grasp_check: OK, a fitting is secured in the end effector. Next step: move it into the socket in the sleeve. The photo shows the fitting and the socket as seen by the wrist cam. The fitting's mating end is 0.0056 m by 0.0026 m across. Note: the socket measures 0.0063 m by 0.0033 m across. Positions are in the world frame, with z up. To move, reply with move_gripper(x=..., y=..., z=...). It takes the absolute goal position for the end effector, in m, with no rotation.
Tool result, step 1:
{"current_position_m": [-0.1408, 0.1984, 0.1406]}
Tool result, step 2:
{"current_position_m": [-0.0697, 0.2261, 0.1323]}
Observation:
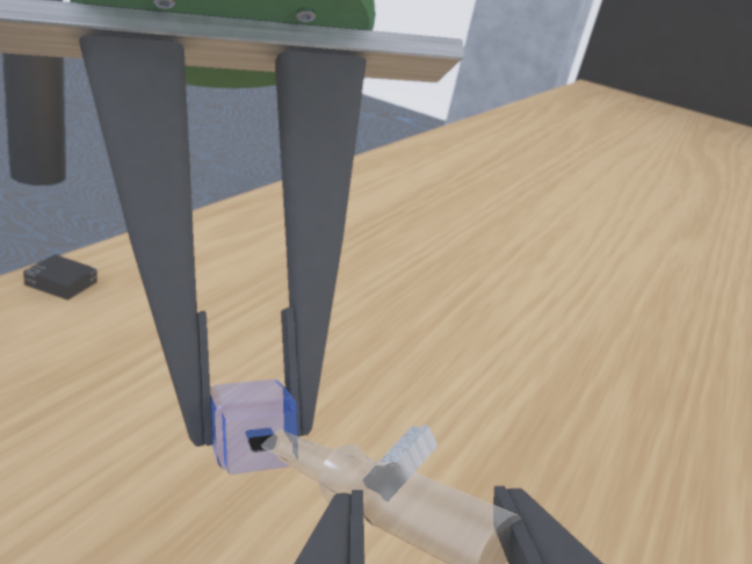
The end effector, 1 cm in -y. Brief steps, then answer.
Now at [-0.0697, 0.2261, 0.1323]
Move by [0.0000, -0.0100, 0.0000]
x: -0.0697 + 0.0000 = -0.0697
y: 0.2261 - 0.0100 = 0.2161
z: 0.1323 + 0.0000 = 0.1323
So: move_gripper(x=-0.0697, y=0.2161, z=0.1323)
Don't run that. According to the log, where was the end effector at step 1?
[-0.1408, 0.1984, 0.1406]
